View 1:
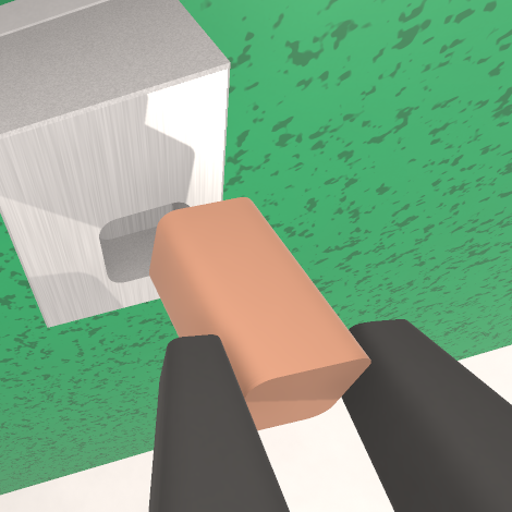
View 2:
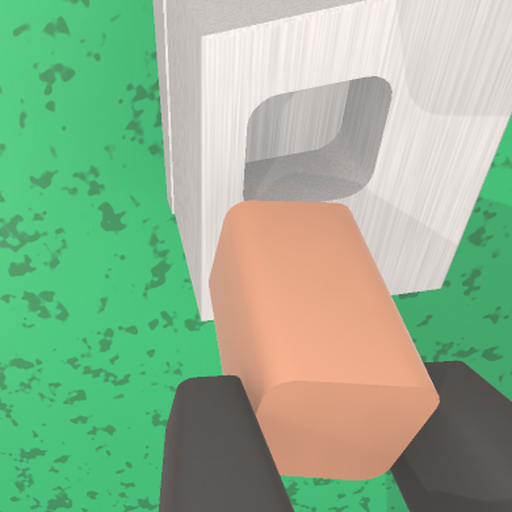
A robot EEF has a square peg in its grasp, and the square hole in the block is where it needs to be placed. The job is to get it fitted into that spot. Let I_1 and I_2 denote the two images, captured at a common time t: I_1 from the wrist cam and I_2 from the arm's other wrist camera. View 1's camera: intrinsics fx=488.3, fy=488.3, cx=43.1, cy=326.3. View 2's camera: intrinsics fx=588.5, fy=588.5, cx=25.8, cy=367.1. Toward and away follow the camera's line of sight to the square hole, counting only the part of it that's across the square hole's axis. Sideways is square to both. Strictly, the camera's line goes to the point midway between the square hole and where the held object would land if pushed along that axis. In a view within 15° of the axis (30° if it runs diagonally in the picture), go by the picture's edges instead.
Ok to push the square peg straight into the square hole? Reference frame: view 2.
No. Swing the square peg's tail end 3° to the right and 4° away from the viewer, pivoting on its leading end. Twist it 11° anticlockwise, as seen from its tail end. Move the square peg 0.009 m to the right and 0.004 m toward the viewer. Then guide it straight in.
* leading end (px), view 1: (198, 241)
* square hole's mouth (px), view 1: (147, 245)
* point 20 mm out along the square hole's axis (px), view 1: (181, 332)
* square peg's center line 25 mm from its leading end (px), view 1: (279, 377)
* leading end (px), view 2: (275, 252)
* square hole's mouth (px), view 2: (312, 150)
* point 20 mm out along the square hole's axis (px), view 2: (369, 249)
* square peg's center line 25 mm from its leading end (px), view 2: (321, 407)
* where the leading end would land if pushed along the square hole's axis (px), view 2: (257, 209)
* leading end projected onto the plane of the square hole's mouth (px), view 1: (179, 203)
